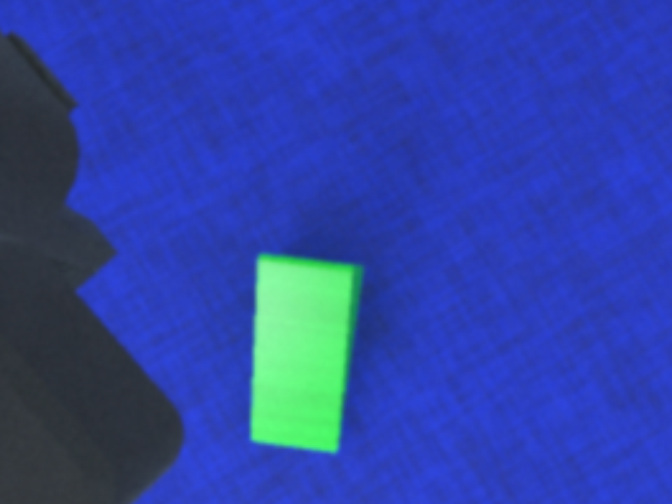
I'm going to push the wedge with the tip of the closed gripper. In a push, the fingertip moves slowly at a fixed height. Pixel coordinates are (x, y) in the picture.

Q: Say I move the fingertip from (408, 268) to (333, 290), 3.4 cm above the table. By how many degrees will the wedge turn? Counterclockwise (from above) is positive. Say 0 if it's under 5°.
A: 21

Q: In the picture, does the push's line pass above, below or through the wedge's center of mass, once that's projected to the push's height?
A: Above it

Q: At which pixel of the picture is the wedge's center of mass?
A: (307, 327)

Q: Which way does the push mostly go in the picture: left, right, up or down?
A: left
